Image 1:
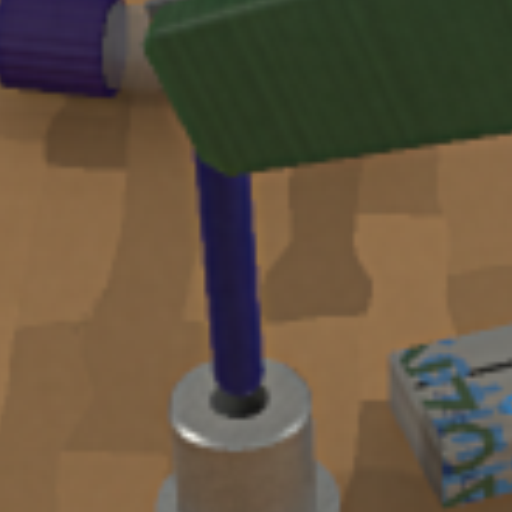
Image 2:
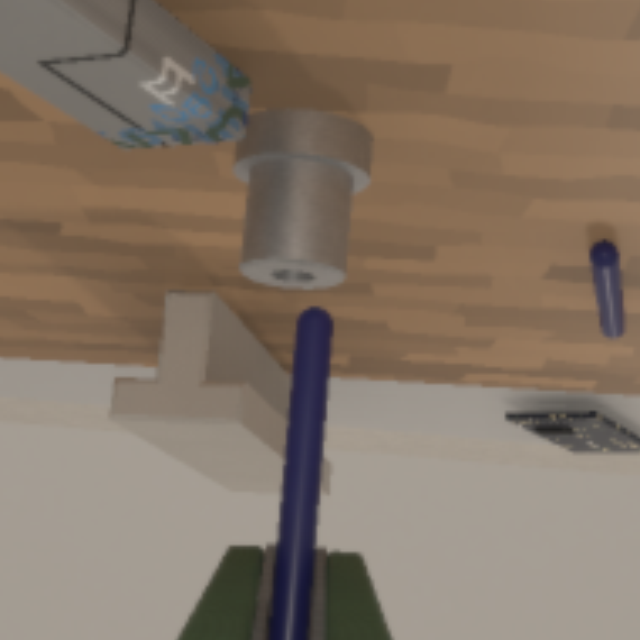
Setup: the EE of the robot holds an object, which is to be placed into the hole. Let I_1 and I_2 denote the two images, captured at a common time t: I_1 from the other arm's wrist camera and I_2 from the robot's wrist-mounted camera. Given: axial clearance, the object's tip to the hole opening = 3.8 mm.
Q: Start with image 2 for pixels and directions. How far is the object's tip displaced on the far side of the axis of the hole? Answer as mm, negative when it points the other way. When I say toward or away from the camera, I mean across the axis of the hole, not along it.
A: -0.9
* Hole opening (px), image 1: (239, 399)
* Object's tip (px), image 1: (240, 390)
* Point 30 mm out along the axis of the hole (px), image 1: (217, 120)
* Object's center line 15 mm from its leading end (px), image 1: (229, 254)
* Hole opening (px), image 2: (292, 276)
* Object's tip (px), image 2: (316, 307)
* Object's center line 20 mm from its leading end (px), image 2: (302, 476)
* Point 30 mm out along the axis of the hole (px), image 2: (269, 530)
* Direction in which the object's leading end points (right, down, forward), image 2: [0.05, -0.95, 0.31]
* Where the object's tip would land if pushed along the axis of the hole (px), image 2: (319, 276)
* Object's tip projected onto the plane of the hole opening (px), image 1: (242, 423)
